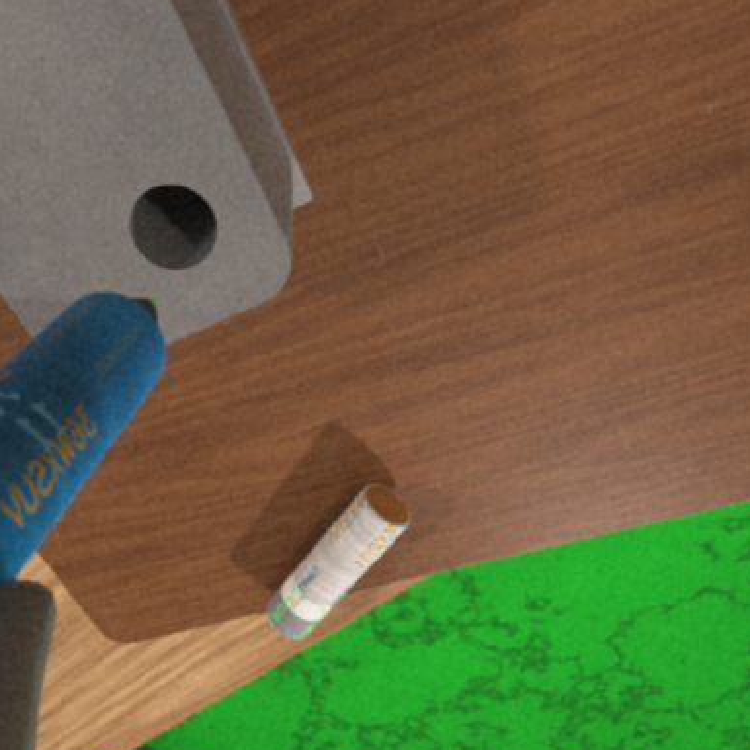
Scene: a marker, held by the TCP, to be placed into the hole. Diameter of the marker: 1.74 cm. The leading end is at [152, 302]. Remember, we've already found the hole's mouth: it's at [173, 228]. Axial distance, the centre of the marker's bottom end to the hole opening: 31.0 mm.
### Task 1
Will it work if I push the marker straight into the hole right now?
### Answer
Not yet. Swing the marker's back end 11° right and 6° away from the camera, pivoting on its leading end. Then slide it straight in.

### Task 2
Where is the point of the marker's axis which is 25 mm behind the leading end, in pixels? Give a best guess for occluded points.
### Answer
[103, 356]

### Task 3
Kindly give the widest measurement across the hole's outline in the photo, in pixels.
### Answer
90

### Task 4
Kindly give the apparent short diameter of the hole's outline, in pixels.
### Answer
83

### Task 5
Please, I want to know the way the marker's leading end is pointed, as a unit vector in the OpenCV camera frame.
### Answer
[0.22, -0.53, 0.82]

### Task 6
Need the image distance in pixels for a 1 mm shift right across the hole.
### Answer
5.0

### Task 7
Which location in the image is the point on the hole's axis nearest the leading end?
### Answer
[153, 302]

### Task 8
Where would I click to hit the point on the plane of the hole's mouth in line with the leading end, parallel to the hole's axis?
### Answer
[172, 227]

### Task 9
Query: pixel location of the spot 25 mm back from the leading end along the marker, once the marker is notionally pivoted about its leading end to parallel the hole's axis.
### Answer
[130, 381]

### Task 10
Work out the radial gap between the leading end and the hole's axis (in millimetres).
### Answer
0.2
